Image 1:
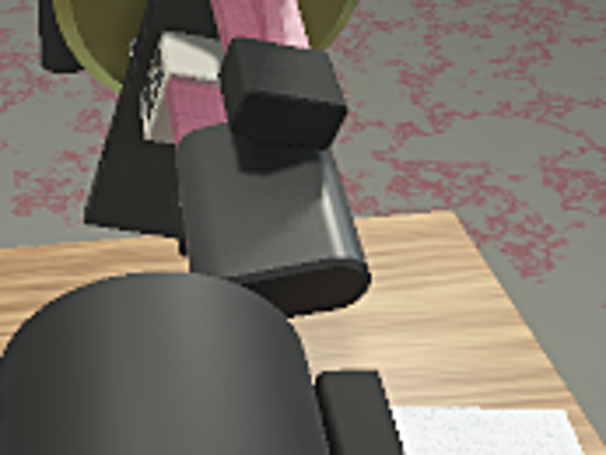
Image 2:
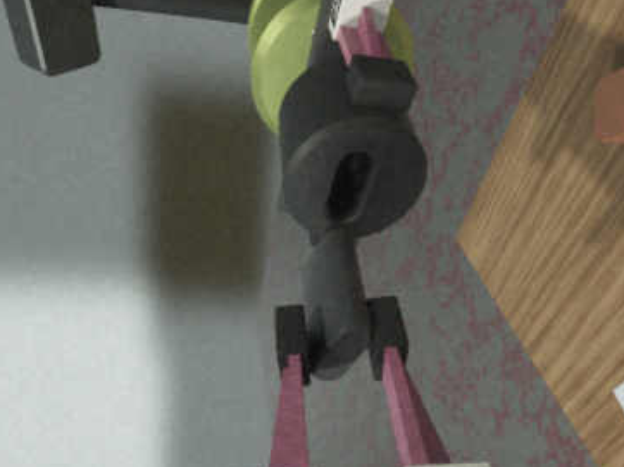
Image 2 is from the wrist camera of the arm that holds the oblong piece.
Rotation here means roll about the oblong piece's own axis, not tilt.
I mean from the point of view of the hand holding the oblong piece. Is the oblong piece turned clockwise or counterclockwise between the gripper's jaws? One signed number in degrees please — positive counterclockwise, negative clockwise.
-27
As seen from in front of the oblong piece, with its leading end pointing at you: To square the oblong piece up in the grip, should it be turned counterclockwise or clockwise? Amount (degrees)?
Clockwise, 27°
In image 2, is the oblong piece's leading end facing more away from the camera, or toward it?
Away
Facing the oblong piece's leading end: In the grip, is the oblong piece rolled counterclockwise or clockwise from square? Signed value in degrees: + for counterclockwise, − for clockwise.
27
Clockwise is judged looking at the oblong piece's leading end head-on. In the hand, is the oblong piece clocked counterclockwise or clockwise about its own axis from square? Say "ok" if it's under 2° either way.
Counterclockwise
